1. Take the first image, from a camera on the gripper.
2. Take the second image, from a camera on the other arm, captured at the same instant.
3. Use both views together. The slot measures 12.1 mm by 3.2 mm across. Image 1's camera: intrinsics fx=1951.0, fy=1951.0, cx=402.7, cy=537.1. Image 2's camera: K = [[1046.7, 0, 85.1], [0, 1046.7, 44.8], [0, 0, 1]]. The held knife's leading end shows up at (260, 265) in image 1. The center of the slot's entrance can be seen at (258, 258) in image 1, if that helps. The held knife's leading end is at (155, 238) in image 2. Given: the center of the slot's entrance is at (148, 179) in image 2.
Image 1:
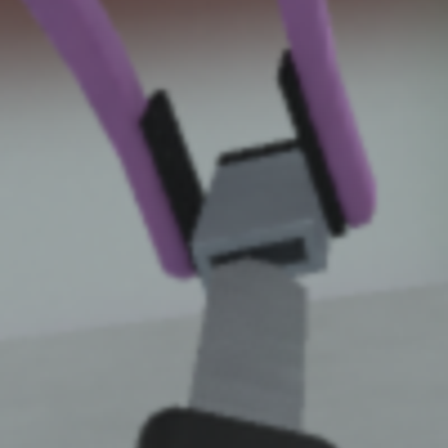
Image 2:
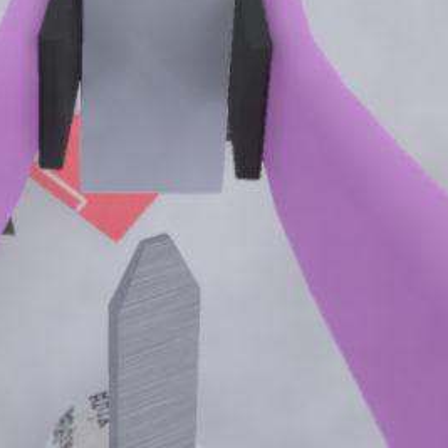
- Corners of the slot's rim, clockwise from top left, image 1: (208, 256), (303, 236), (309, 260), (214, 280)
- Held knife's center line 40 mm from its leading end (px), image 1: (247, 389)
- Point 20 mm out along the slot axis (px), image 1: (247, 312)
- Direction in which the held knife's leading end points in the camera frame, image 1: [-0.03, -0.44, 0.90]
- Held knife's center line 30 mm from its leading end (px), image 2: (152, 441)
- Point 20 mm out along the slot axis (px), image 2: (142, 325)
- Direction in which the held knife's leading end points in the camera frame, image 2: [-0.01, -0.92, -0.39]
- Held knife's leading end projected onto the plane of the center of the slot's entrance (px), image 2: (158, 185)
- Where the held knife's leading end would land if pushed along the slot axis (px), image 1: (263, 248)
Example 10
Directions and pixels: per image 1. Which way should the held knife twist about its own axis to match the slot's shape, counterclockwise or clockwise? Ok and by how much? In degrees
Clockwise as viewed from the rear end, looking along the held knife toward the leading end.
Counterclockwise, 26°
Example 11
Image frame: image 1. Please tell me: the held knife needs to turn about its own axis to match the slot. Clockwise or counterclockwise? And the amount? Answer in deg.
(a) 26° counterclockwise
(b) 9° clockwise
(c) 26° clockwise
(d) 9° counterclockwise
a
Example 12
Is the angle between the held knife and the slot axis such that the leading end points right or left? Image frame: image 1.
Left
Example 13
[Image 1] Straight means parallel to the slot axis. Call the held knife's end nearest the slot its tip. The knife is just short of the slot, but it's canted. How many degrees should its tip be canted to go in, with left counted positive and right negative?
-2°
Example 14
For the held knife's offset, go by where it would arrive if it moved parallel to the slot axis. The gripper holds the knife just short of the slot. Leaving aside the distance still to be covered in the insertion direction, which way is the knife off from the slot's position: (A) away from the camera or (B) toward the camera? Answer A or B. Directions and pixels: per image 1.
B
